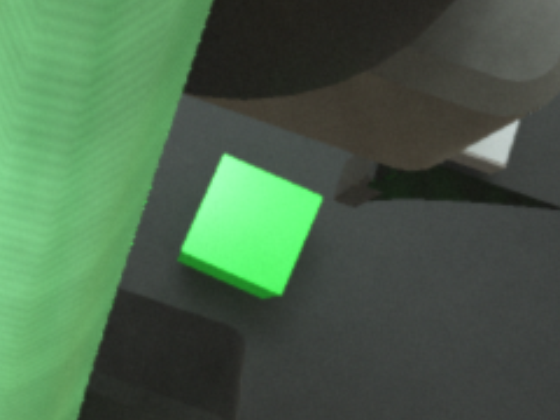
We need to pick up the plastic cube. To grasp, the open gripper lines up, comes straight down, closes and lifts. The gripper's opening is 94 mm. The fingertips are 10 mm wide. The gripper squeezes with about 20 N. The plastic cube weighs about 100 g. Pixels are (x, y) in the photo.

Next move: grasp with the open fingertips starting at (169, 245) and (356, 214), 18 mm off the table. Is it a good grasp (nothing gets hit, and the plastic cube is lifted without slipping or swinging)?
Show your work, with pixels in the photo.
Way in: clear.
The fingers overlap it by 30 mm from their tips.
Width at the pads: 59 mm
Once gripped, the pads press on it about 20° from head-on.
Weight: about 100 g
Center of mass: (244, 231), 0 mm horizontally from the middle of where it's gripped
The pads can hold that.
Answer: Yes.
